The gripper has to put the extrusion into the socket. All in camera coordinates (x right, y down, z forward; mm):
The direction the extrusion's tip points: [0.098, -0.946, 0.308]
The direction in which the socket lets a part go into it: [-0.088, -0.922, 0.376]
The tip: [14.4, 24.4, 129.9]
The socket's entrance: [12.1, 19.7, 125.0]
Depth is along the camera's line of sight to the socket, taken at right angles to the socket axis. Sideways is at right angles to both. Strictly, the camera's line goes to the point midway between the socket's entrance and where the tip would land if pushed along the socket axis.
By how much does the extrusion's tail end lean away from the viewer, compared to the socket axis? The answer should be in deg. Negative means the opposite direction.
3

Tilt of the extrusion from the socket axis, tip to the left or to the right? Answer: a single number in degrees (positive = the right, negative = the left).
11

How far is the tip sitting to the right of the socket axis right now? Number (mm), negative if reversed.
1.3

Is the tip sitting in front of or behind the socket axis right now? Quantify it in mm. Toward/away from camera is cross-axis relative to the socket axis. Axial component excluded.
behind, 6.6 mm
